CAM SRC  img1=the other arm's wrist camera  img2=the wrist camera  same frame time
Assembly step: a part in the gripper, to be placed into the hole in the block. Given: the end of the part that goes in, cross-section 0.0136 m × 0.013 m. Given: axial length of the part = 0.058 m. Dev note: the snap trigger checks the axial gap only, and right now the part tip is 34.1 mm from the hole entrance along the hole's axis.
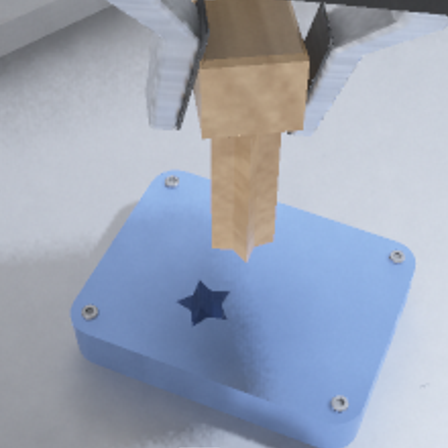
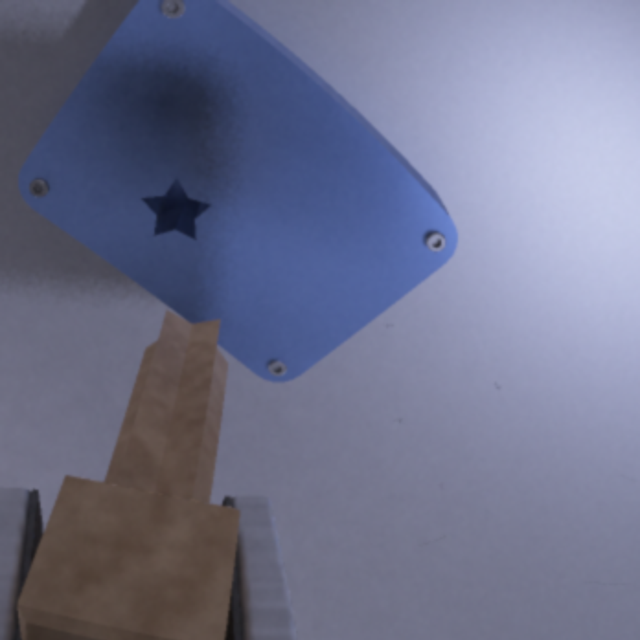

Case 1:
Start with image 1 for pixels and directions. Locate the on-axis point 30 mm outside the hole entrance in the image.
x=201, y=230
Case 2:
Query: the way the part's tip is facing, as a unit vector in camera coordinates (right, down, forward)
[-0.08, 0.64, 0.77]
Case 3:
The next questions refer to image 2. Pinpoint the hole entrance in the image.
x=175, y=211
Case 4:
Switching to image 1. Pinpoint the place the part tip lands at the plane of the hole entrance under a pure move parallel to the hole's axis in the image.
x=240, y=321
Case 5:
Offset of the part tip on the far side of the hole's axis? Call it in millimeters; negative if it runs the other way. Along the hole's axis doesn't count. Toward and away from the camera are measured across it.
-5.6
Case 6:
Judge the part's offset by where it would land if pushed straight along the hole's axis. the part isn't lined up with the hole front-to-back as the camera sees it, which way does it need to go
back, away from the camera
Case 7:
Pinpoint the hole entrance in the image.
x=205, y=303
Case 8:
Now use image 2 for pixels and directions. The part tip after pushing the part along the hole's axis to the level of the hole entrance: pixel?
x=211, y=247
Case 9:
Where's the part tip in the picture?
x=189, y=342
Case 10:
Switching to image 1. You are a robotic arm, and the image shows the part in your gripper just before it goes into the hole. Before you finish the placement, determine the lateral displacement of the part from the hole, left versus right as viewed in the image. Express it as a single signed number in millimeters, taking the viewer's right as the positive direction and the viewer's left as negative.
+8.8 mm
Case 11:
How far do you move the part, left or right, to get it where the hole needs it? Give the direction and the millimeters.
8.8 mm left
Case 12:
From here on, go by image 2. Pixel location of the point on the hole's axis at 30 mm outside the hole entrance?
x=148, y=285
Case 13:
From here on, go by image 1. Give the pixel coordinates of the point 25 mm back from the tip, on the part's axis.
x=243, y=159
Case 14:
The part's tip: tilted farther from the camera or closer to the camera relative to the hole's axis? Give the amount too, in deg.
2° closer
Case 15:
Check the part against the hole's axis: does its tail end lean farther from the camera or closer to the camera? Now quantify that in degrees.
2° farther
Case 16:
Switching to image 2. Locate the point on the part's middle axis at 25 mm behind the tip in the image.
x=165, y=450
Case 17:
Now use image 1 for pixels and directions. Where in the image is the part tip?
x=241, y=238
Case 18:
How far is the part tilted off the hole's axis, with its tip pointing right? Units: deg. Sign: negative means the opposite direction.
-1
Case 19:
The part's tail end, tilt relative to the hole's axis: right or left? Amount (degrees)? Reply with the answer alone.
1° right
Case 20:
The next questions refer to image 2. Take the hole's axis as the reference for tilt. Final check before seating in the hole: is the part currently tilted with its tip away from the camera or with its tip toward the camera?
It is tilted with its tip 2° away from the camera.
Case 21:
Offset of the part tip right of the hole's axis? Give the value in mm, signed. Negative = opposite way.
8.9
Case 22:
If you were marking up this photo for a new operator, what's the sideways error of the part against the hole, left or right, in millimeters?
Right, 8.9 mm
